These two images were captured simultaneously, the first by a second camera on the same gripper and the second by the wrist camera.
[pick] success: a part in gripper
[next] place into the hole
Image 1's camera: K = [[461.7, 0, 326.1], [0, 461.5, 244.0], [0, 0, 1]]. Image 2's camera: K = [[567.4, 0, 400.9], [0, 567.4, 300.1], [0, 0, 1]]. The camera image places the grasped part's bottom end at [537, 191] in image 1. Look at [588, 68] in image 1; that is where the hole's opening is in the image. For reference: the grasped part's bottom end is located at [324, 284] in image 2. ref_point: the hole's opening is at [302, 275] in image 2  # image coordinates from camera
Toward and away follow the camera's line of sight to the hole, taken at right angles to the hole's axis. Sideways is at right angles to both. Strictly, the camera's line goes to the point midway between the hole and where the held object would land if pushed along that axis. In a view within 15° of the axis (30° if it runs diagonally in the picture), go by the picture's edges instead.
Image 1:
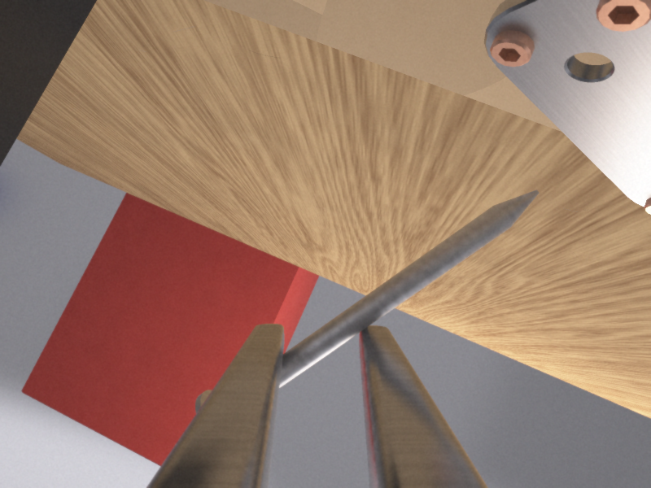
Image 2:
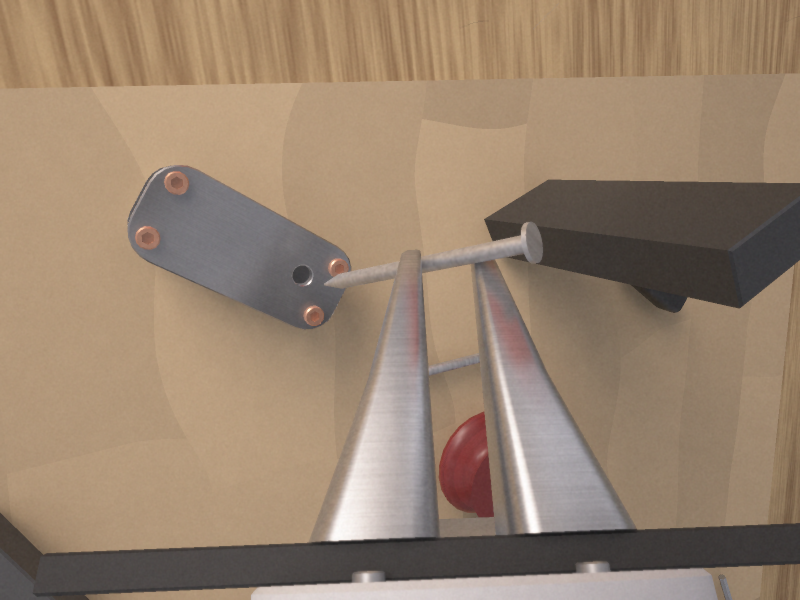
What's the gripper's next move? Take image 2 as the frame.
Swing the part's back end 29° down in the image and 19° closer to the camera, pivoting on its tip. Shift the part 0.8 mm down in the image. Then guide it straight in.

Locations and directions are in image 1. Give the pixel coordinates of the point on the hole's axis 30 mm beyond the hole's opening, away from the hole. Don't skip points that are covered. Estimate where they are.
[513, 269]

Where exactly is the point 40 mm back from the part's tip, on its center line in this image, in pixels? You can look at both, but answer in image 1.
[297, 359]

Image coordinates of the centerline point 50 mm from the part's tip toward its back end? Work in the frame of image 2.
[507, 247]

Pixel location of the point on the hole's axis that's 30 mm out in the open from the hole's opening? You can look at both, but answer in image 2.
[338, 295]

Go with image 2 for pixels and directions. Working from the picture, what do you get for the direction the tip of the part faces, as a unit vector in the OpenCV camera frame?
[-0.81, 0.13, 0.58]

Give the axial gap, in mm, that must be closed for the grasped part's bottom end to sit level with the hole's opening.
18.9 mm

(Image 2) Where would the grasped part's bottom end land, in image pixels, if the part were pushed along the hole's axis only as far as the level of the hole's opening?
[303, 272]

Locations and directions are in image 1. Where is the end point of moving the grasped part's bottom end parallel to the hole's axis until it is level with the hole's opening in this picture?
[583, 70]

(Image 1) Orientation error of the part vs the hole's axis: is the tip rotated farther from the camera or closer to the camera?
Closer

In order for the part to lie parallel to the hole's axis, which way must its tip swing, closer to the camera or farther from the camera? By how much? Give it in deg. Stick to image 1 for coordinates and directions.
Farther, 5°
